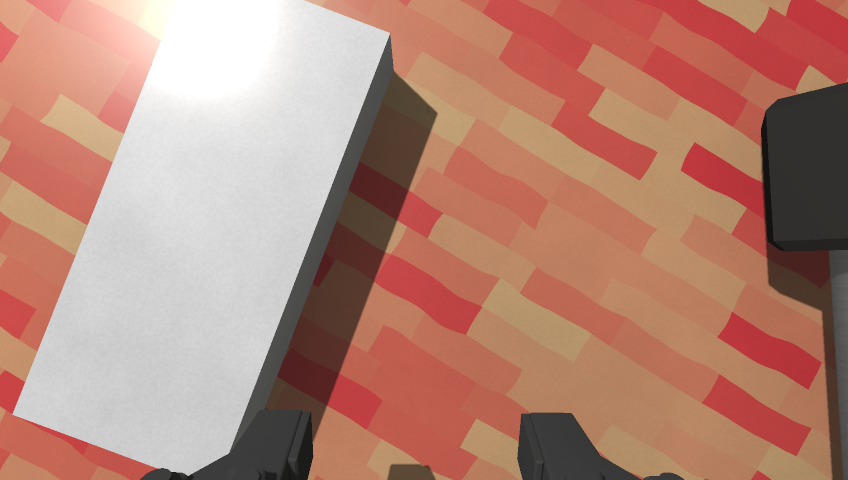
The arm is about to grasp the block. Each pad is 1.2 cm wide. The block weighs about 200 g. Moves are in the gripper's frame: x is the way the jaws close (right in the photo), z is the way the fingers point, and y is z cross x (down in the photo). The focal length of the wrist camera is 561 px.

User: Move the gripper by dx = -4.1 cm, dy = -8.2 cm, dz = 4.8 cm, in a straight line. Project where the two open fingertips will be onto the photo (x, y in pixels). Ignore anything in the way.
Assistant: [166, 35] and [346, 39]

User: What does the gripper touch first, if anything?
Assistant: Nothing

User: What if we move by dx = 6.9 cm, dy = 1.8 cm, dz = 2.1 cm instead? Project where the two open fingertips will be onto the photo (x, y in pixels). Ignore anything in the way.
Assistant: [589, 440] and [756, 441]

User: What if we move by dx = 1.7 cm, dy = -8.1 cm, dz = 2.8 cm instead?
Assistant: [396, 41] and [599, 46]

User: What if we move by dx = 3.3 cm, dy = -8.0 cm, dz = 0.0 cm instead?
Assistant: [482, 47] and [738, 53]

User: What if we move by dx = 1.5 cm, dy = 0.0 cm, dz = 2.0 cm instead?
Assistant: [384, 382] and [562, 384]

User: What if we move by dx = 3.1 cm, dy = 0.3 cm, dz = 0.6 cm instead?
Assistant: [453, 430] and [647, 432]

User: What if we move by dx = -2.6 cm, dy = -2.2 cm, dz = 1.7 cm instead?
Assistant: [208, 305] and [402, 308]

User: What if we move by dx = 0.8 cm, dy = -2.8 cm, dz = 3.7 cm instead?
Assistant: [362, 253] and [532, 256]
